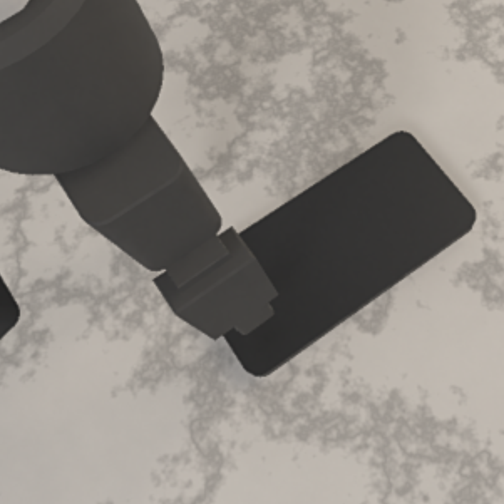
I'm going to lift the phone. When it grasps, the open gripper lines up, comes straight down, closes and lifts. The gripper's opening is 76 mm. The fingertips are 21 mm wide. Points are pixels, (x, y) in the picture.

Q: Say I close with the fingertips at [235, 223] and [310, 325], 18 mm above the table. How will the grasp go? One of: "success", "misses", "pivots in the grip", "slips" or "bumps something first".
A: misses
